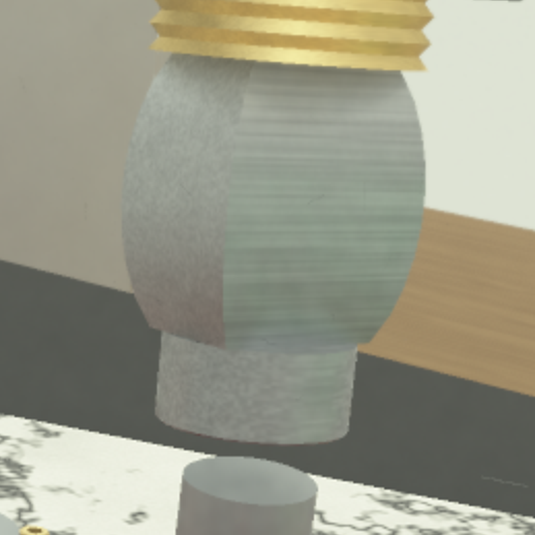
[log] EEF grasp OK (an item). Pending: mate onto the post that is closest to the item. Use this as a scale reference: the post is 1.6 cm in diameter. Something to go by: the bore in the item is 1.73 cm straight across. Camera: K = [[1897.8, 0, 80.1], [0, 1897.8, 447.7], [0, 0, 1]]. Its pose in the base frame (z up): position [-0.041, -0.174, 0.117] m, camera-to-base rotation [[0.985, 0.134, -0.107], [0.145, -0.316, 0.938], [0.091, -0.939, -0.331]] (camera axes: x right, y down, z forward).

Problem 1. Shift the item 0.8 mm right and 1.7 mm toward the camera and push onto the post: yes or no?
No. Tilt the item's rear end 6° toward the camera, pivoting on its leading end. Then make that move, and guide it straight on.
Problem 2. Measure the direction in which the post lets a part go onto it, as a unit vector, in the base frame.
[0.00, 0.00, -1.00]
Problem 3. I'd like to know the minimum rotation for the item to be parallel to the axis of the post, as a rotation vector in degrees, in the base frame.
[6, 2, 0]
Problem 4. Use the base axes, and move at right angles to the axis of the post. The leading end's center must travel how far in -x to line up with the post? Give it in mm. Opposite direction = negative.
-0.8
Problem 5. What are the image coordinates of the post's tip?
(250, 479)
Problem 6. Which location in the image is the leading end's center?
(250, 423)
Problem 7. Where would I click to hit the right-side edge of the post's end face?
(317, 488)
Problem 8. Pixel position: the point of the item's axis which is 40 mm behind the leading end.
(285, 78)
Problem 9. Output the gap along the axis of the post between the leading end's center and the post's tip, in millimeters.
6.4 mm
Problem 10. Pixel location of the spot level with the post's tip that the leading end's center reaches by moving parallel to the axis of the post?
(244, 474)
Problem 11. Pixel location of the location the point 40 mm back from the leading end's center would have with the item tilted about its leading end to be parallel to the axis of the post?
(294, 82)
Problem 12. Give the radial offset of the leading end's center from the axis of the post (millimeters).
1.9 mm
